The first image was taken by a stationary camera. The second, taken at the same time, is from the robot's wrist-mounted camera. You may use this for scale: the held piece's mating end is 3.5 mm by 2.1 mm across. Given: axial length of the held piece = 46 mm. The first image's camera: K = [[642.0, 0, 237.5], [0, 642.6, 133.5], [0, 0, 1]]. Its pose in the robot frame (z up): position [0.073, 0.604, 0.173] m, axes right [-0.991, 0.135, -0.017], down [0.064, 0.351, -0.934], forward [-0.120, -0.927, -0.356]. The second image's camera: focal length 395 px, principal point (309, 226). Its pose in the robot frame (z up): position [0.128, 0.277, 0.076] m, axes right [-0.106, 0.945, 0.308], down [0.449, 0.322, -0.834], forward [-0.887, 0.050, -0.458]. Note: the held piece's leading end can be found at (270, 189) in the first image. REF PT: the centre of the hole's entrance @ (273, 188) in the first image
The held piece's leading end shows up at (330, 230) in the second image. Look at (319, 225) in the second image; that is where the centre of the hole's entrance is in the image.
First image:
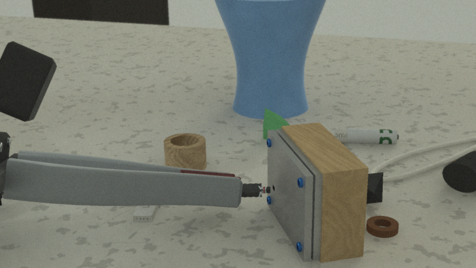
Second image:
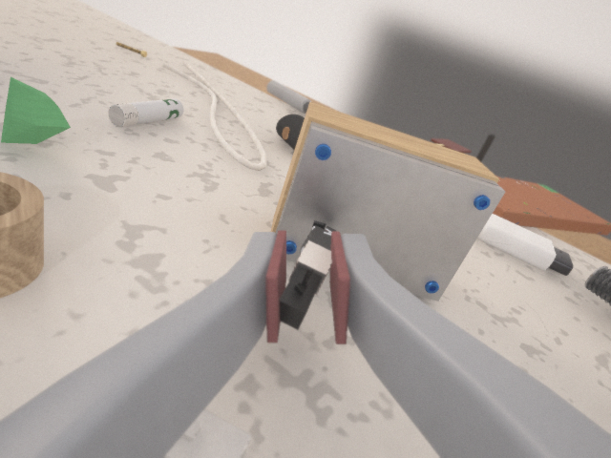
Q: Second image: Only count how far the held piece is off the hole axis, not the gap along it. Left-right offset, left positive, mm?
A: -3.7 mm
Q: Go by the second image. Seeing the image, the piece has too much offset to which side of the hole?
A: The right
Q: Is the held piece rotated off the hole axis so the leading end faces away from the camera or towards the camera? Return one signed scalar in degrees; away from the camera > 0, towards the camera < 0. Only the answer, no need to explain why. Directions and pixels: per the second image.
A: +5
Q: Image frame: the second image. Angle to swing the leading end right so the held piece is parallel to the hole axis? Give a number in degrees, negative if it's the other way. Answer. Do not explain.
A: -14
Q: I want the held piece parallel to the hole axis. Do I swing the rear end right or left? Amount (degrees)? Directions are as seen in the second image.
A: Right, 14°
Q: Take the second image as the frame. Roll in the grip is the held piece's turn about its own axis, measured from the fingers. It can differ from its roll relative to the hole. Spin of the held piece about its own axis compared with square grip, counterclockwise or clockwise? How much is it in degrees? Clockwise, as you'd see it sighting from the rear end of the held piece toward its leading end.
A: Clockwise, 20°
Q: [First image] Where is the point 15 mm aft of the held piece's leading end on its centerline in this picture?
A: (243, 190)
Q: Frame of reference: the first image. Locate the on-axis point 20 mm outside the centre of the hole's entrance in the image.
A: (238, 192)
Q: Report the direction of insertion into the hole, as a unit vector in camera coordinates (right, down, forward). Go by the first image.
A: [0.97, -0.10, 0.22]
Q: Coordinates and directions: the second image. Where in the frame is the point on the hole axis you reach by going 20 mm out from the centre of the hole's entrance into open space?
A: (320, 259)
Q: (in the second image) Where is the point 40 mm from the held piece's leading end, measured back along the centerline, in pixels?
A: (295, 301)
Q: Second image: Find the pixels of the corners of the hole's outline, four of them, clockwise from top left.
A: (314, 220), (326, 224), (323, 230), (312, 227)
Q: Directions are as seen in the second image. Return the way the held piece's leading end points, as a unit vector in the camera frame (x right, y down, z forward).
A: [0.25, -0.40, 0.88]
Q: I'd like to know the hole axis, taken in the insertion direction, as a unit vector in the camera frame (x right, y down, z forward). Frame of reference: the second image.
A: [0.01, -0.48, 0.88]
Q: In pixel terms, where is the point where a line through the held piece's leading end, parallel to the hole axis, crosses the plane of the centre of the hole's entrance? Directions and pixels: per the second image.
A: (330, 226)
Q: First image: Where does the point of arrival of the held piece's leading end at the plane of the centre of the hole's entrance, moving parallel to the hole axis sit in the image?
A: (275, 189)
